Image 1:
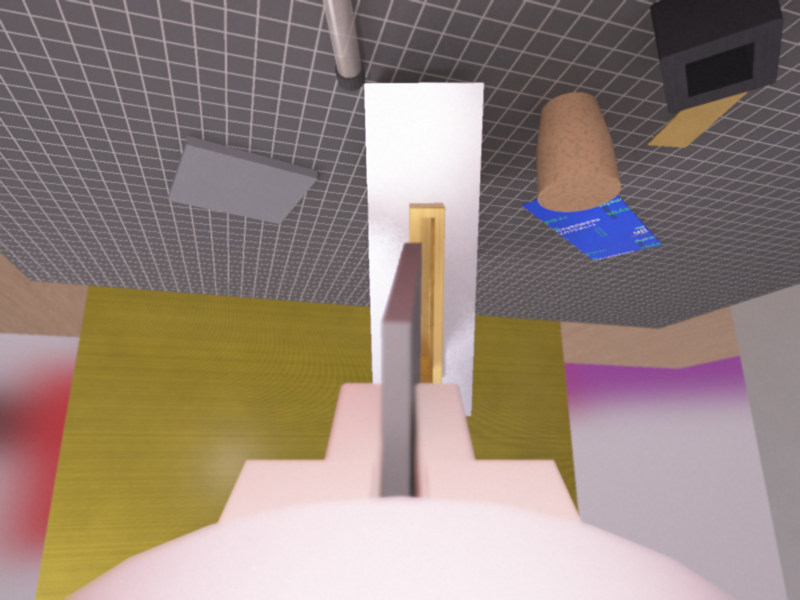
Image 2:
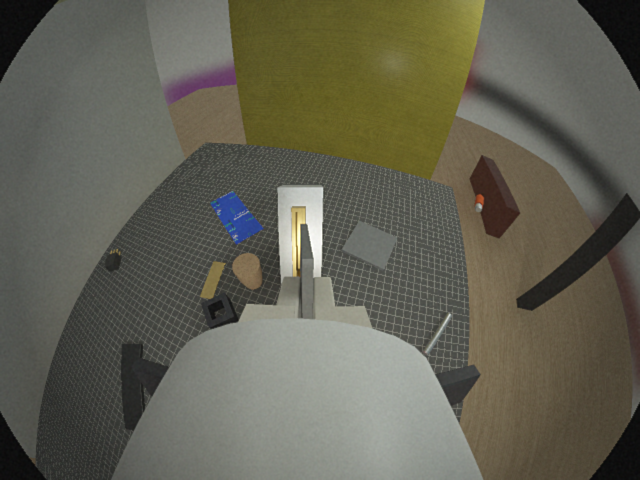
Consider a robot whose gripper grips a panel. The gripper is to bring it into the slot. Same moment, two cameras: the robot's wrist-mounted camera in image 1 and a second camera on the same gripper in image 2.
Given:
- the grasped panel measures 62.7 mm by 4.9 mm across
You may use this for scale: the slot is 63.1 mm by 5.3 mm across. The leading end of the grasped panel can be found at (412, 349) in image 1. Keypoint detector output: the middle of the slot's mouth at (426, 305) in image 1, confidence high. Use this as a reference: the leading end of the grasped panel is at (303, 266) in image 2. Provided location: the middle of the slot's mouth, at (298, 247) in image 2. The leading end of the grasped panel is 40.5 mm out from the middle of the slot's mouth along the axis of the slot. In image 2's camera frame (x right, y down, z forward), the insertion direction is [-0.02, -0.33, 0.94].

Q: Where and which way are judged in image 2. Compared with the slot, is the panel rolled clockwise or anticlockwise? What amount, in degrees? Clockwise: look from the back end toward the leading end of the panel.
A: 0 degrees
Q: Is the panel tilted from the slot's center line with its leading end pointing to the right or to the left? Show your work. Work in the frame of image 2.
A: Leading end at (303, 266)
50 mm back along its center line: (306, 306)
If it were straight, that would be at (299, 306)
The difference has a component of 6.7 px to the right
At about 1.96 px/mm, that's 6.7 / 1.96 = 3.4 mm
Its back end leans asin(3.4 / 50) = 4° that way, so its leading end points to the left
Final answer: Left
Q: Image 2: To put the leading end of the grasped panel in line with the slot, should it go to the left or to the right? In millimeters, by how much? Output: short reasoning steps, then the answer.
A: Leading end at (303, 266), slot at (298, 247)
Gap along the axis ≈ 40.5 mm
Pushed straight in, it lands at (305, 247)
Its miss has a component of 6.9 px to the right
Scale that way ≈ 1.13 px/mm
Offset = 6.9 / 1.13 = 6.1 mm
Final answer: 6.1 mm left
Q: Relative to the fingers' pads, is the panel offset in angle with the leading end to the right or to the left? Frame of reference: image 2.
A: Left
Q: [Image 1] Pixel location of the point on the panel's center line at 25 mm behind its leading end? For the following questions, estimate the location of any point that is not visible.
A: (407, 390)
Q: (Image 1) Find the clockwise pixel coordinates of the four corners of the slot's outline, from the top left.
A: (419, 217), (435, 217), (433, 383), (419, 384)
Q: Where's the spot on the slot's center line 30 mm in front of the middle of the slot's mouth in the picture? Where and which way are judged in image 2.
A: (296, 260)
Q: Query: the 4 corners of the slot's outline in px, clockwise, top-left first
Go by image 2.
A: (295, 212), (301, 212), (302, 279), (296, 279)
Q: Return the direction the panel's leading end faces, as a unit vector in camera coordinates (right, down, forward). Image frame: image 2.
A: [-0.09, -0.33, 0.94]
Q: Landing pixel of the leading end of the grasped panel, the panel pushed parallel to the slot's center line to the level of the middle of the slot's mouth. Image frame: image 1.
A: (409, 304)
